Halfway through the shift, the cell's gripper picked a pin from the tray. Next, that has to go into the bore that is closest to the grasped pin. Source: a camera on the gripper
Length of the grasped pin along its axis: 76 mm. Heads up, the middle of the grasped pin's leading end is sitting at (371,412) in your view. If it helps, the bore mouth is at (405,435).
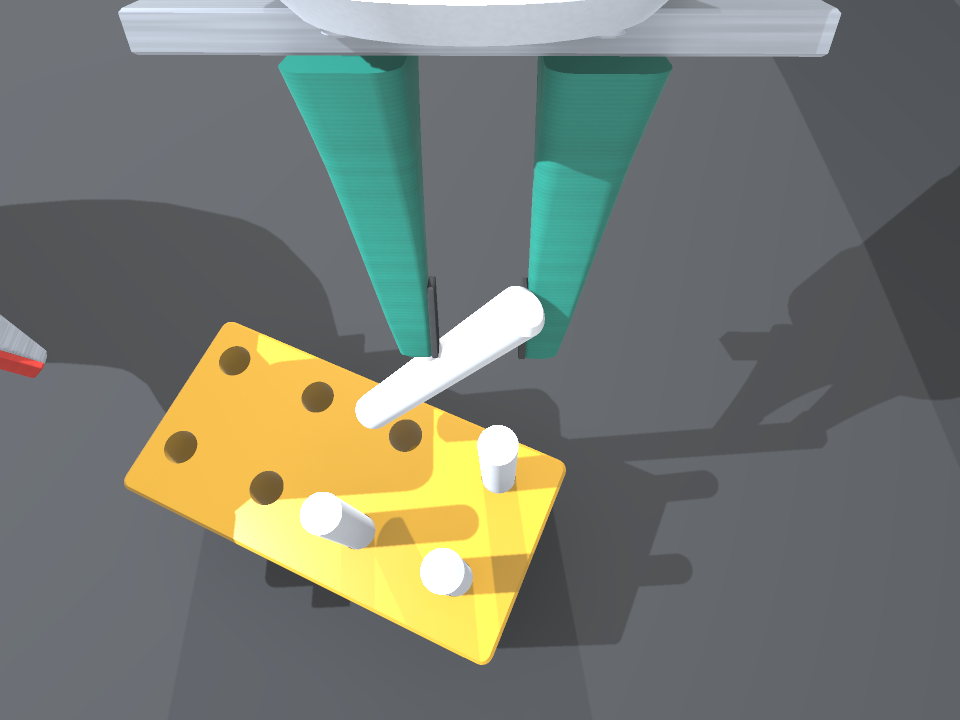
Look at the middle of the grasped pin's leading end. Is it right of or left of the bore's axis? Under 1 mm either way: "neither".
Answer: Left
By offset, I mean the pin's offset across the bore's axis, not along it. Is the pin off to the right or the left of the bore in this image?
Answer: The left
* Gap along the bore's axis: 23.3 mm
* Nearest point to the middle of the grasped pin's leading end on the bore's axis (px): (393,414)
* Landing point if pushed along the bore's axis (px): (385,433)
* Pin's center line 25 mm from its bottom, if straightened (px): (350,383)
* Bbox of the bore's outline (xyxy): [388, 419, 422, 451]
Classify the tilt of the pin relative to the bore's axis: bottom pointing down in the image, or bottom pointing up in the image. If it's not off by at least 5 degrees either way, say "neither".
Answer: neither
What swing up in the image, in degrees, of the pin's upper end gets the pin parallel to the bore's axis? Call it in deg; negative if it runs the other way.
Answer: 0
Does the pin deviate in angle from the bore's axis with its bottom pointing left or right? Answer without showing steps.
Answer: Left
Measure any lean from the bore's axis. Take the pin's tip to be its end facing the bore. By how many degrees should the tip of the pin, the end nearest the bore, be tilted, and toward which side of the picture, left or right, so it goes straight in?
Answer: 32° to the right
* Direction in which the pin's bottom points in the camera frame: [-0.51, 0.32, 0.80]
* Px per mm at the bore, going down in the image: 3.1
